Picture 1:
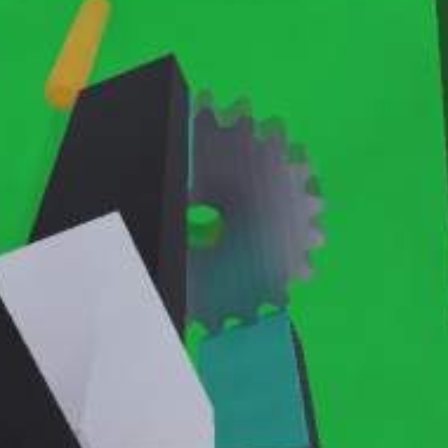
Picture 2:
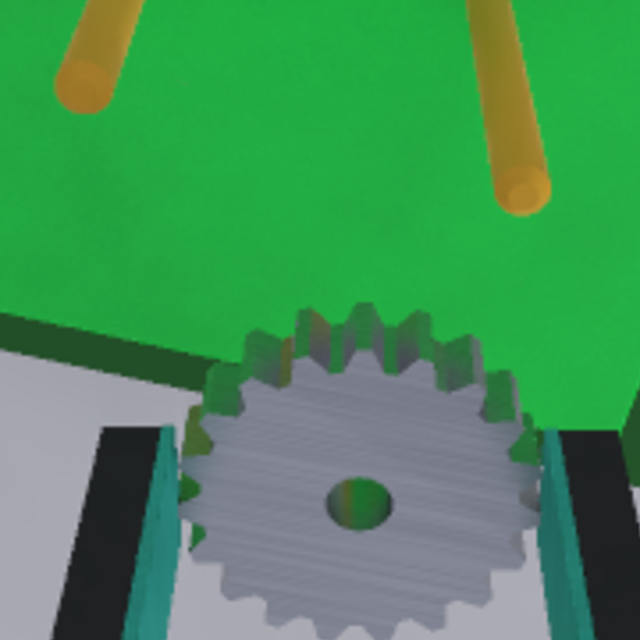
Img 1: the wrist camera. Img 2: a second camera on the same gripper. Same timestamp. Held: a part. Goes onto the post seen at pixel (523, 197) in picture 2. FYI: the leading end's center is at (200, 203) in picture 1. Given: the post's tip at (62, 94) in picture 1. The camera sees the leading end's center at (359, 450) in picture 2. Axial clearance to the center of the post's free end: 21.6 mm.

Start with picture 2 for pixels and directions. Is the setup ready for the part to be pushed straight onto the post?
No. Move the part 19.1 mm right and 15.2 mm to the near side. Then slide it straight on.
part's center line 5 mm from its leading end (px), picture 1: (200, 217)
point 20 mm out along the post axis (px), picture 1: (46, 137)
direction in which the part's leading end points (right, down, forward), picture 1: [0.00, -0.33, 0.94]
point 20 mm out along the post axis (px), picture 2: (542, 299)
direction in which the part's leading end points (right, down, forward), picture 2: [0.01, -0.42, 0.91]
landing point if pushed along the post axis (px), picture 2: (360, 327)
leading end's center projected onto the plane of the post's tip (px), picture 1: (199, 150)
